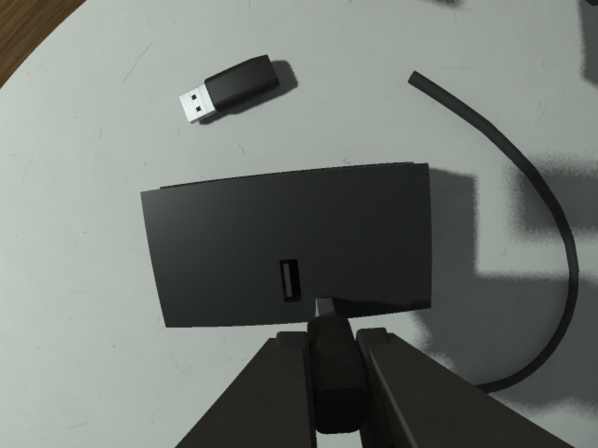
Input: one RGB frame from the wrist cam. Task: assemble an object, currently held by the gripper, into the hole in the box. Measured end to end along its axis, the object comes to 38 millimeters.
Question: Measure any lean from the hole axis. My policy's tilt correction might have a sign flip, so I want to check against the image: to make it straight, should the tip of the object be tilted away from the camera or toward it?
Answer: The tip should be tilted away from the camera.
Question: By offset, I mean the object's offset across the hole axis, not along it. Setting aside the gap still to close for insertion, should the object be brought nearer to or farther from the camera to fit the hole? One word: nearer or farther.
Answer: nearer
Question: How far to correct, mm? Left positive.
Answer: 9.2 mm
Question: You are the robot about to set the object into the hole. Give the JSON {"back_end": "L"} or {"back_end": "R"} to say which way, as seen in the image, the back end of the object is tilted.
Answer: {"back_end": "R"}
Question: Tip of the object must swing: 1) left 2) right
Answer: 2
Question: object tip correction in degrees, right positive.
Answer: 2.8
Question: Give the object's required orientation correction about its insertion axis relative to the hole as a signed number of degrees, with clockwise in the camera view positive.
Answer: -5.3°
